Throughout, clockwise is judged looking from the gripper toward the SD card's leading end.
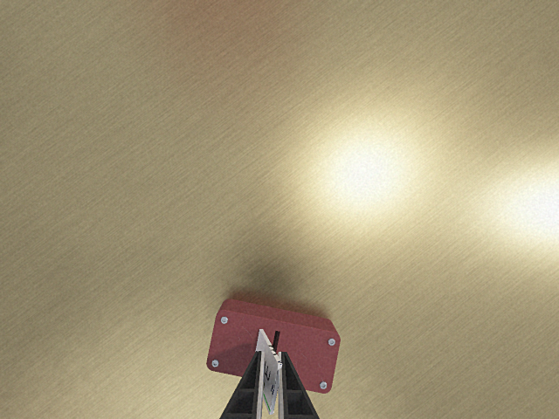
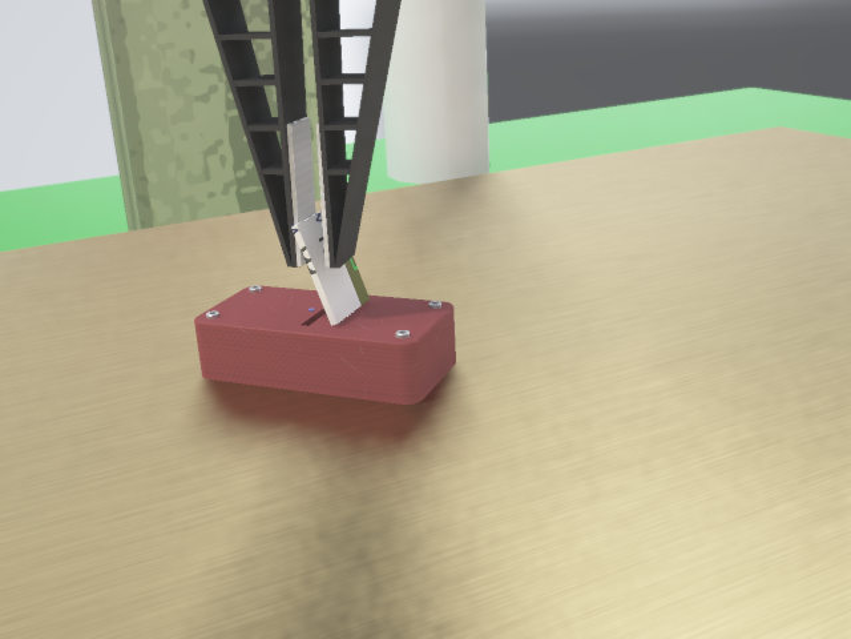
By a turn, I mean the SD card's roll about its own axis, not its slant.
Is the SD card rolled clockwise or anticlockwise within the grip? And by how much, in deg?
Clockwise, 10°
